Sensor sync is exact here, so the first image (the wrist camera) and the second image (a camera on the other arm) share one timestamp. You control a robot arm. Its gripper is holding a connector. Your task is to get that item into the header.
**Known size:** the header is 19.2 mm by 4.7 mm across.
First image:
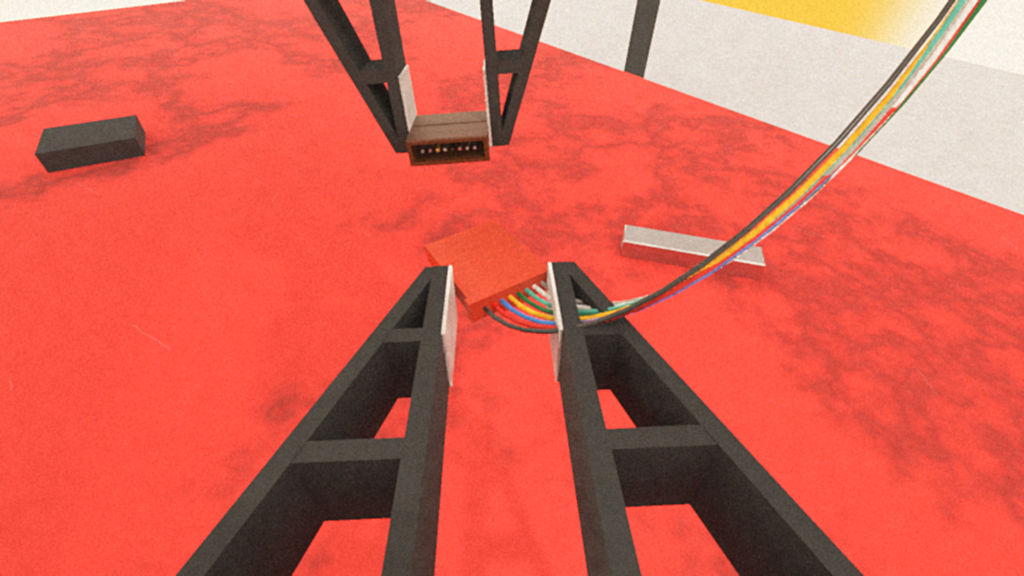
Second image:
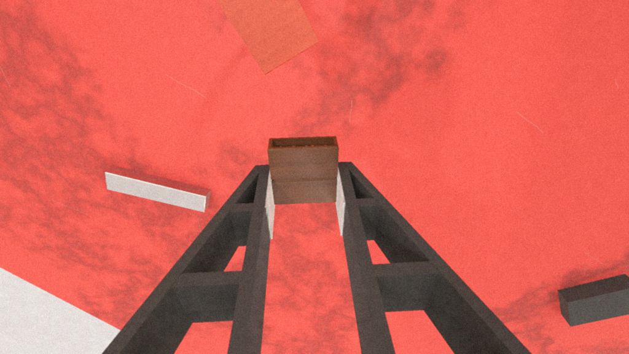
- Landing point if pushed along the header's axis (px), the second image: [294, 120]
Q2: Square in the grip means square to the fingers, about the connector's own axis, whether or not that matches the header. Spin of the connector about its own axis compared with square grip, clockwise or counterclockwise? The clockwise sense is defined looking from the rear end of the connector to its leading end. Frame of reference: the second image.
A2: Counterclockwise
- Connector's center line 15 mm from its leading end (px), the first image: [489, 269]
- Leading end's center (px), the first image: [460, 239]
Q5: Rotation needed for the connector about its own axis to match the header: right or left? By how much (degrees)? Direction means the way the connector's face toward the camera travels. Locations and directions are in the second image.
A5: 2° left
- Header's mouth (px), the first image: [448, 151]
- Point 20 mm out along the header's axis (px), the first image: [442, 182]
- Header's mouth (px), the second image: [303, 142]
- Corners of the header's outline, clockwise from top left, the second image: [272, 139], [333, 137], [334, 145], [271, 147]
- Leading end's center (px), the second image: [291, 57]
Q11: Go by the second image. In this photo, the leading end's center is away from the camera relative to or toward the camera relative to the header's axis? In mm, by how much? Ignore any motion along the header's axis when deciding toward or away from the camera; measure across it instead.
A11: 14.8 mm away
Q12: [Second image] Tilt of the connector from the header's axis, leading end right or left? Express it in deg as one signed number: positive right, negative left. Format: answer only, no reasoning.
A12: 28
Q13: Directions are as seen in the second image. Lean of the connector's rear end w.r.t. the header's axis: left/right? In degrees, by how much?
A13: 28° left
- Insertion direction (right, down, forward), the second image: [0.01, 0.79, 0.62]
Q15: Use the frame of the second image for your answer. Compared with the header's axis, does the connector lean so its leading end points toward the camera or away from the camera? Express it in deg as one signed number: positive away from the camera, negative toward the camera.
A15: -3
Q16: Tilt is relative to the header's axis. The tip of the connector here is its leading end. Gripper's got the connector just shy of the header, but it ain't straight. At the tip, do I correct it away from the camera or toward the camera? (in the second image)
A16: Away
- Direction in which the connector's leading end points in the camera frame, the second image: [0.48, 0.70, 0.53]
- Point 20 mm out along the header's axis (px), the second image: [300, 77]
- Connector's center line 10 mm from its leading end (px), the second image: [273, 25]
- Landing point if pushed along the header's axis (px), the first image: [464, 201]
